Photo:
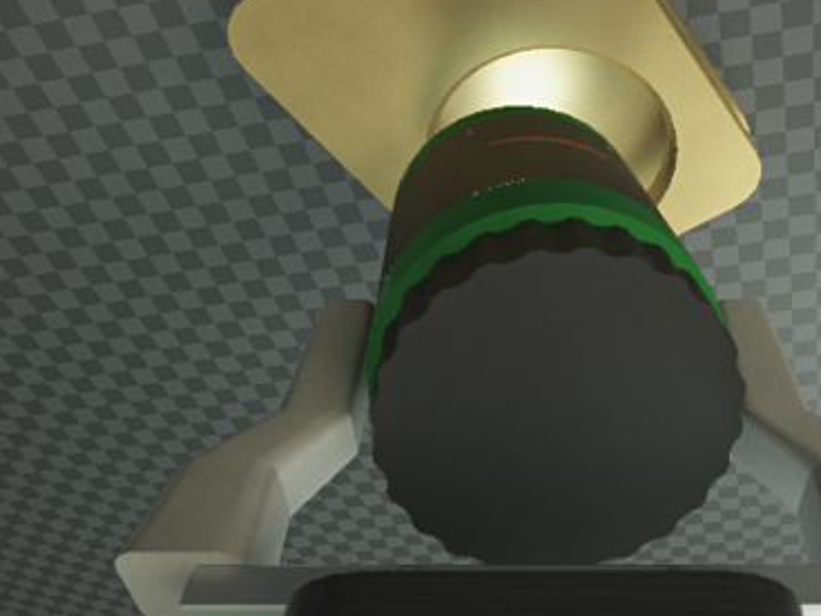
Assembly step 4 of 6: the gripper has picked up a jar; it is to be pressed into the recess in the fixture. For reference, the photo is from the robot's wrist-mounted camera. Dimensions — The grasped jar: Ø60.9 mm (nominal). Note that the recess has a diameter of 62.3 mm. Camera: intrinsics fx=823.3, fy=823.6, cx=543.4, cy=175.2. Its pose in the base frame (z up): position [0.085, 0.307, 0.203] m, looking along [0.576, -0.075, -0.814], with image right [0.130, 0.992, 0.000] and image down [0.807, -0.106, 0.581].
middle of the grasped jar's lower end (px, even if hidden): (516, 222)
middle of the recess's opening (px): (551, 159)
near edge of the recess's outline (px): (554, 52)
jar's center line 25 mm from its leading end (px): (526, 265)
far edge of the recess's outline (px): (548, 249)
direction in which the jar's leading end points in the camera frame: [-0.11, -0.31, 0.94]
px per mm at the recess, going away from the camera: 3.1
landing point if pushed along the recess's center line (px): (518, 175)

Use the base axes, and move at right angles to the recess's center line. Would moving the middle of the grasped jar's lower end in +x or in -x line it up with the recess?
-x

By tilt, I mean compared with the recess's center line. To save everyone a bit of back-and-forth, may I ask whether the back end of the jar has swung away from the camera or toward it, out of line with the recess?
Toward

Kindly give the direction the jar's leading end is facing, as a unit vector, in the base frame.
[0.27, -0.15, -0.95]

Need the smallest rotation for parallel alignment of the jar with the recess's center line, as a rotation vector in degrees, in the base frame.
[9, 16, 0]

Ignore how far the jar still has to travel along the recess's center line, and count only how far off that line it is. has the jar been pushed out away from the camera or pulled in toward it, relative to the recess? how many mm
pushed out away from the camera, 5.4 mm

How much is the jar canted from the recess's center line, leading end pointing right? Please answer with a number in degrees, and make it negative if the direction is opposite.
-6.3

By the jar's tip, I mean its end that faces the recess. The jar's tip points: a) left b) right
a

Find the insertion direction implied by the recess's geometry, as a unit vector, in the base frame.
[0.00, 0.00, -1.00]
